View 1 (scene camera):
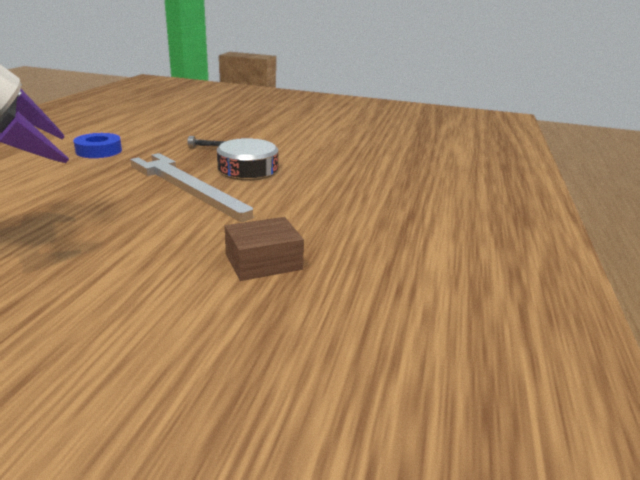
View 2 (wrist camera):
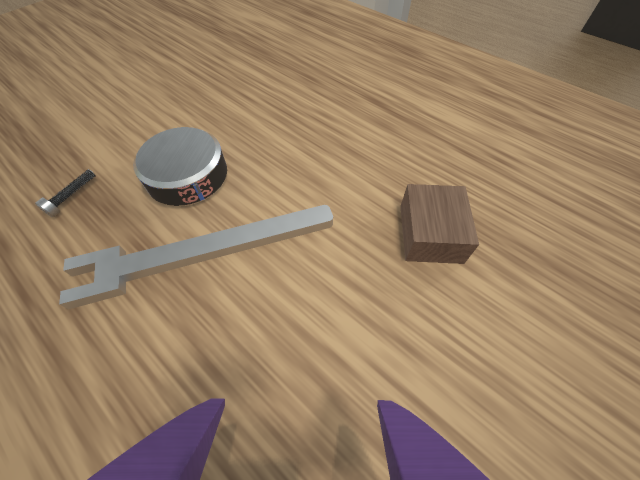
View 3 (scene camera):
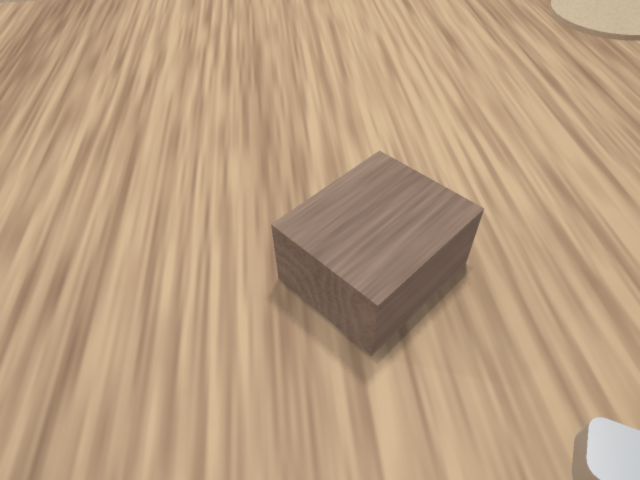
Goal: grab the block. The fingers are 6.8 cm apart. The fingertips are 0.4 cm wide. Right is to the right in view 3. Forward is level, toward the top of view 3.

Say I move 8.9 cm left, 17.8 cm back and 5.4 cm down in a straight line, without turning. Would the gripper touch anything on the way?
No
